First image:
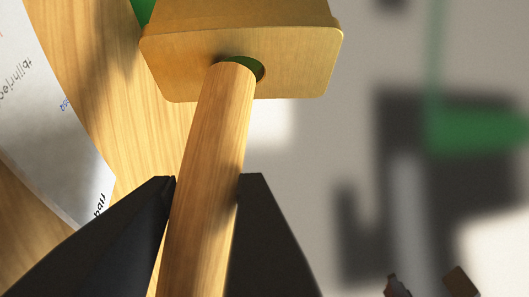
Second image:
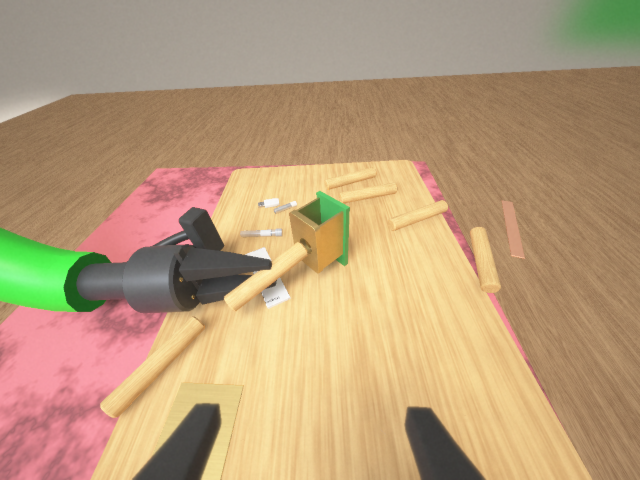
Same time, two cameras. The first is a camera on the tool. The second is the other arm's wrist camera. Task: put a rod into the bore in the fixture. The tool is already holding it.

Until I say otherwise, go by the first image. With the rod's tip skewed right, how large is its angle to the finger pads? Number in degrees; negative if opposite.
8
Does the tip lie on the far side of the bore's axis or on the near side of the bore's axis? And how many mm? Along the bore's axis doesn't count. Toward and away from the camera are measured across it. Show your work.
The first image: tip at [231, 75], bore at [239, 73]
The second image: tip at [303, 248], bore at [305, 246]
Let g be the gap along the axis, d the offset away from the first image's camera, and s the offset to the right in the first image
s ≈ -3.4 mm
In the first image it looks 0.9 mm out along the axis: 0.78 g + 0.62 d + 0.01 s = 0.9
In the second image it looks 4.0 mm out along the axis: 0.91 g - 0.23 d - 0.34 s = 4.0
Solving: g = 2.7 mm, d = -1.8 mm
Answer: near side, 1.8 mm
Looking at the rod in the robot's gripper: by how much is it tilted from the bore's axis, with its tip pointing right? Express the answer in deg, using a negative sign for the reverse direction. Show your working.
Tip at [231, 75]
50 mm back along its center line: [207, 186]
If it were straight, that would be at [230, 190]
The difference has a component of 22.1 px left
At about 2.86 px/mm, that's 22.1 / 2.86 = 7.7 mm
Its tail end leans asin(7.7 / 50) = 9° that way, so its tip points right
Answer: 9
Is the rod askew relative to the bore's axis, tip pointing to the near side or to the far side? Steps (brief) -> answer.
If it were straight, the rod would be seen about 52° from end-on
It's seen about 50° from end-on
Its tail end leans 52 - 50 = 2° to the near side, so its tip points to the far side
Answer: far side
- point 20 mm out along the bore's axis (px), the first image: [239, 112]
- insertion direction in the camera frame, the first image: [-0.04, -0.91, 0.41]
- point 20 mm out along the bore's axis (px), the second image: [293, 254]
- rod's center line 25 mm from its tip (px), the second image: [287, 259]
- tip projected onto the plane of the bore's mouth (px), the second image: [305, 247]
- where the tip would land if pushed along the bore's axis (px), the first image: [231, 70]
